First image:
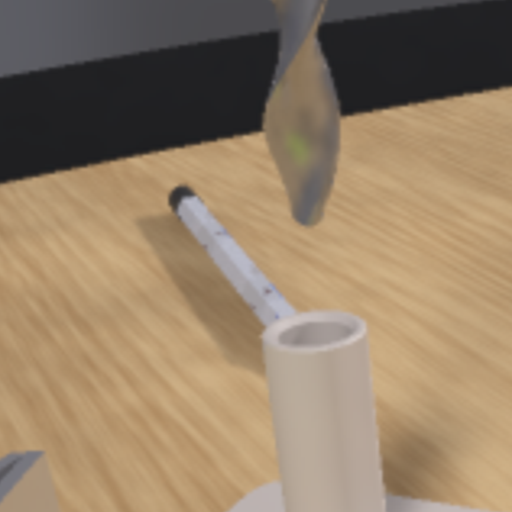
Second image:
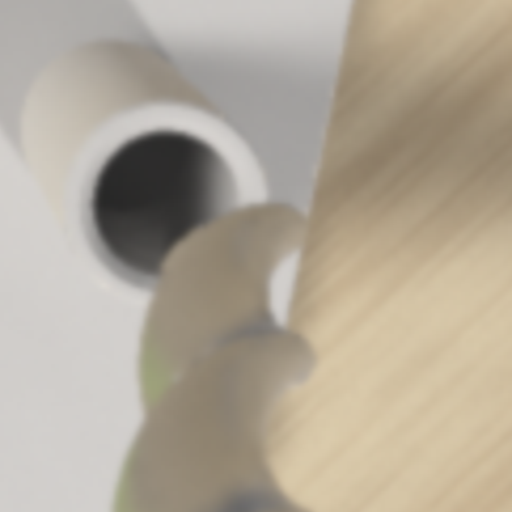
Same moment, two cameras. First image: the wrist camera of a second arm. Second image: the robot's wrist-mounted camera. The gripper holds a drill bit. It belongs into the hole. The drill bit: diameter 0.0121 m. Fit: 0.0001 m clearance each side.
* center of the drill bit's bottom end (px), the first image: (306,208)
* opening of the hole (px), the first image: (313,329)
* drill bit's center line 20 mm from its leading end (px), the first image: (300,93)
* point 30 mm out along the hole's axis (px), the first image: (296,150)
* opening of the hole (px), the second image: (167,206)
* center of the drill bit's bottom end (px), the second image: (235,249)
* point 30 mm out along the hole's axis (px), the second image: (223,279)
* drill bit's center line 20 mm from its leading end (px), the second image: (230,331)
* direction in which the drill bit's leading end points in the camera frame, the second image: [-0.06, -0.41, 0.91]
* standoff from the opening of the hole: 19.6 mm
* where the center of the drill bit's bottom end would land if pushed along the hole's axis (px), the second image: (198,204)
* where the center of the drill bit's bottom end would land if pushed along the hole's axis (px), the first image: (318,323)

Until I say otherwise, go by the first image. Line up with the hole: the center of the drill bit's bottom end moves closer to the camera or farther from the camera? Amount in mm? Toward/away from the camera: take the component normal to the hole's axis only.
2.4 mm closer

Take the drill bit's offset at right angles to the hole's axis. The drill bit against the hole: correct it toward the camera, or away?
toward the camera

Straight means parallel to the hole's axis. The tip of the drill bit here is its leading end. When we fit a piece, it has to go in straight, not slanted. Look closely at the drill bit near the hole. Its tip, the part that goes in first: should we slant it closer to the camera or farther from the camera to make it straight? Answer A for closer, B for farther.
A

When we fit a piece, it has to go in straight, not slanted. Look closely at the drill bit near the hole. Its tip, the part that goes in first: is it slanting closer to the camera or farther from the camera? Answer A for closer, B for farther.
B

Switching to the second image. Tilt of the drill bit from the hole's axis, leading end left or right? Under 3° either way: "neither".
right

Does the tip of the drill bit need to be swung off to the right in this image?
No.
